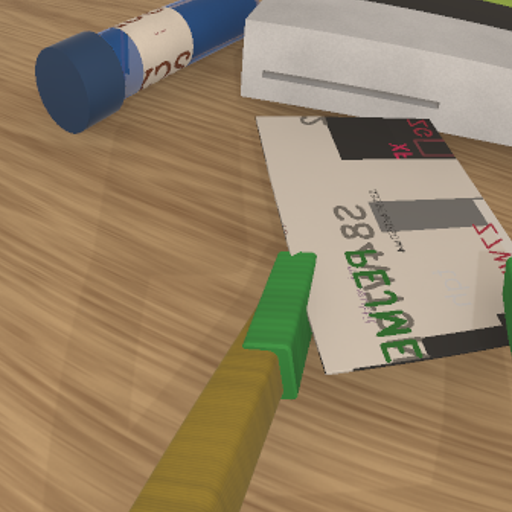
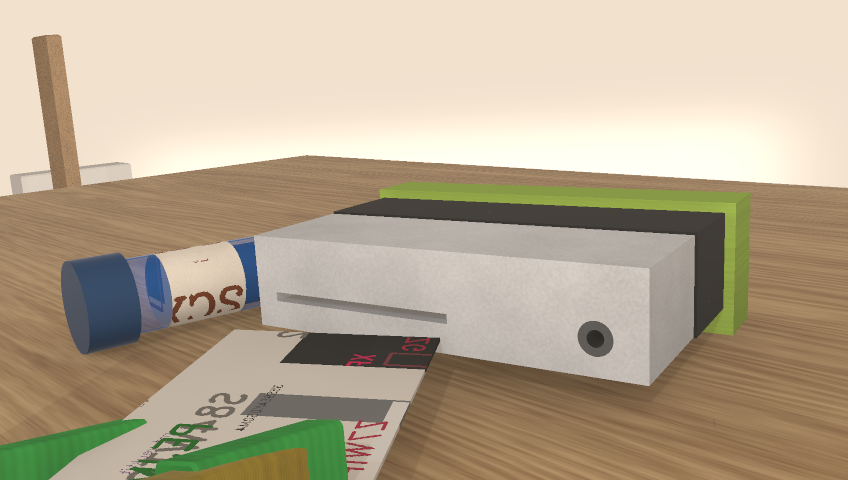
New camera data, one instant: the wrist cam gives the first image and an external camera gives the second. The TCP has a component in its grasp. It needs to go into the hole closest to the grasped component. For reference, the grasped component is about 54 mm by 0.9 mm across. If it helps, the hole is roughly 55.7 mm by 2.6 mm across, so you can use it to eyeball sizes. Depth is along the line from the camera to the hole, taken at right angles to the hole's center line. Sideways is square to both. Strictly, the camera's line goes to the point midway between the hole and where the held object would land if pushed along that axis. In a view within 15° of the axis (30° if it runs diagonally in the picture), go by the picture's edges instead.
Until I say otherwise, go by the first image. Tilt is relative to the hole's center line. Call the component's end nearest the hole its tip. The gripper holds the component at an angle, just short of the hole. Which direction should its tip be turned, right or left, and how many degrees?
Right, 22 degrees

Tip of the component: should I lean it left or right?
Right.

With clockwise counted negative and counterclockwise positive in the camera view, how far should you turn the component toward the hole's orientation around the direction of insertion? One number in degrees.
+2°

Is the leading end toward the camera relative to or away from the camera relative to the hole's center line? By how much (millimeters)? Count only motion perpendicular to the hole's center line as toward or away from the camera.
Away, 4.3 mm

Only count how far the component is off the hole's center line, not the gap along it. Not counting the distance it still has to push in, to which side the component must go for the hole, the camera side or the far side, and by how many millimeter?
To the camera side, 4.3 mm.

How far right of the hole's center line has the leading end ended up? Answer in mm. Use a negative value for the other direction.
+1.3

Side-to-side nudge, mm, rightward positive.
-1.3 mm

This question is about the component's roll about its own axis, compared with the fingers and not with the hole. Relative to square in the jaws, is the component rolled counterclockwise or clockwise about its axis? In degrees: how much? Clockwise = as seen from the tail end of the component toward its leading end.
Clockwise, 13°
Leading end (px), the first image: (346, 118)
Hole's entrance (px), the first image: (350, 88)
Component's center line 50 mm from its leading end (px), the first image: (400, 230)
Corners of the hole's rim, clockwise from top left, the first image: (262, 70), (439, 102), (438, 109), (262, 77)
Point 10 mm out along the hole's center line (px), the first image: (345, 103)
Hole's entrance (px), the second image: (356, 307)
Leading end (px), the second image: (335, 334)
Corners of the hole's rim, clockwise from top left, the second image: (276, 292), (446, 314), (447, 324), (277, 300)
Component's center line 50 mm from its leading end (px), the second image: (265, 417)
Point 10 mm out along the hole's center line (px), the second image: (332, 317)
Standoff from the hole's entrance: 10.3 mm
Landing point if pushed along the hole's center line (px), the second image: (359, 323)
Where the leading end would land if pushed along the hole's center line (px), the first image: (350, 101)

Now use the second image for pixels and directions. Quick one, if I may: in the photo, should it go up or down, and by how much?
Up, 4.3 mm
